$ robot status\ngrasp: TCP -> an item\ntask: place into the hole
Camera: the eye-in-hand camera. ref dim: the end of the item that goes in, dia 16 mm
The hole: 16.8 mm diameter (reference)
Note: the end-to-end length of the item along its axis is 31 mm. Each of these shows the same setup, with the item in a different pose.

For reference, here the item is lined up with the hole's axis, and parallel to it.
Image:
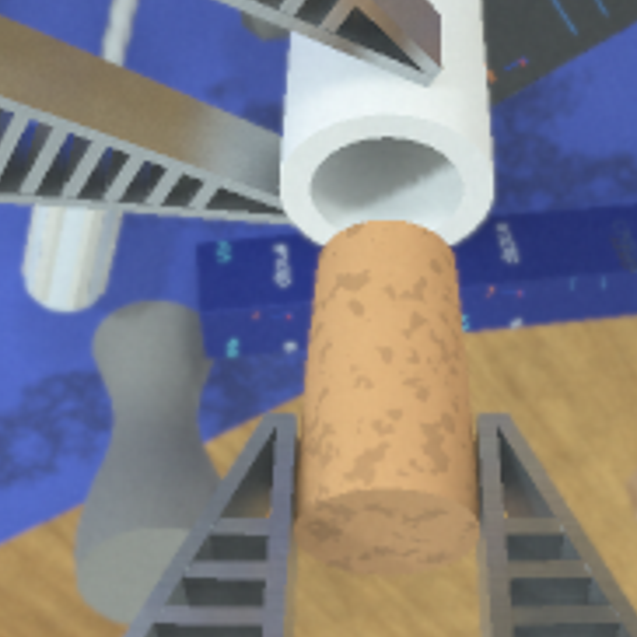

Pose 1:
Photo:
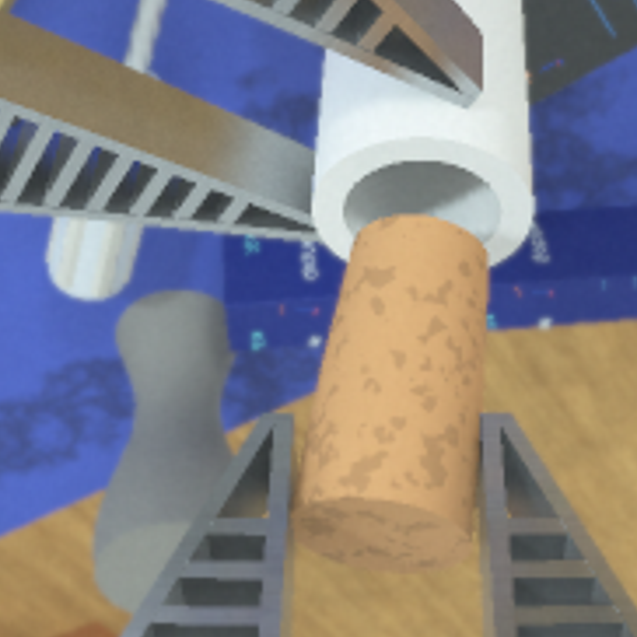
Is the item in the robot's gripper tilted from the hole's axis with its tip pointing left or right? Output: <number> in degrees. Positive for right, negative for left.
6
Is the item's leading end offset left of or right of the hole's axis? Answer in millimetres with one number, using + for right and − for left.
0
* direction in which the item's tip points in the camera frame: [0.12, -0.84, 0.53]
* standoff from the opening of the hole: 6 mm

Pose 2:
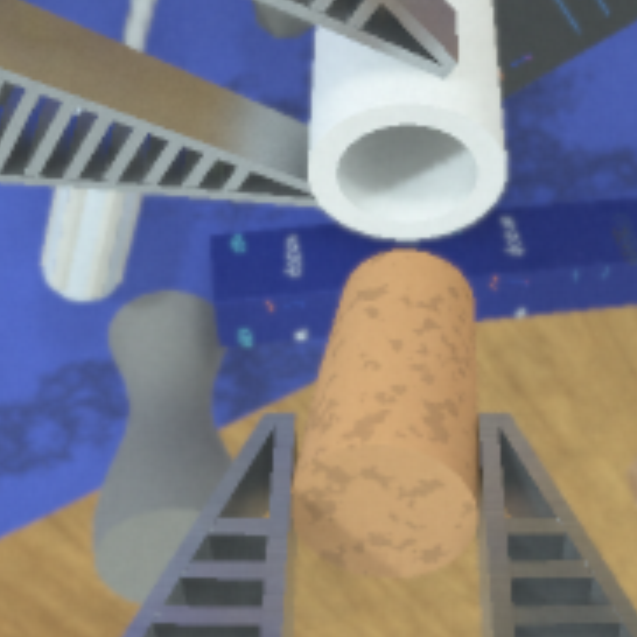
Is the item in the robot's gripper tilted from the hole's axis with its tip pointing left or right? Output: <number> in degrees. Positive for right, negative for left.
5
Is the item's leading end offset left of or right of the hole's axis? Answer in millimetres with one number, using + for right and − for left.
0
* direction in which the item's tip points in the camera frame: [0.07, -0.61, 0.79]
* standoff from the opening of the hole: 21 mm

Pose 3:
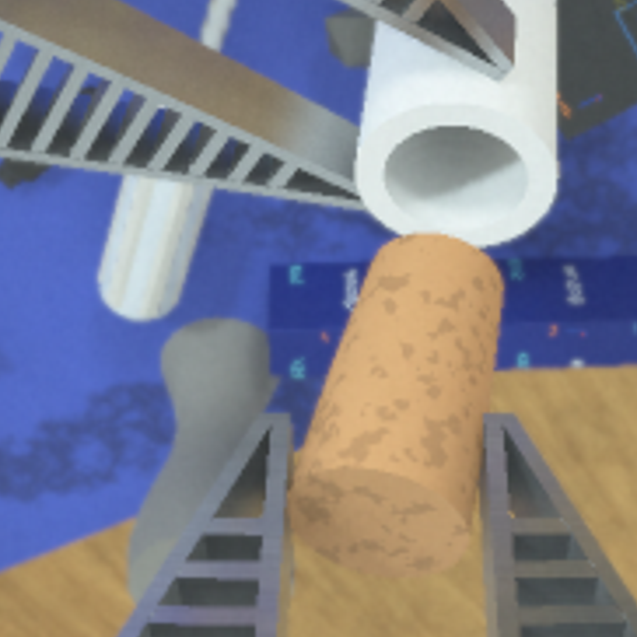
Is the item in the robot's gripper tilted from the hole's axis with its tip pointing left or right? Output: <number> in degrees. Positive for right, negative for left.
7
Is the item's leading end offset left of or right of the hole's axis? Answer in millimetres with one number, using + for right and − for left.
-1
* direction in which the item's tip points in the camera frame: [0.18, -0.72, 0.67]
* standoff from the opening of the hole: 18 mm
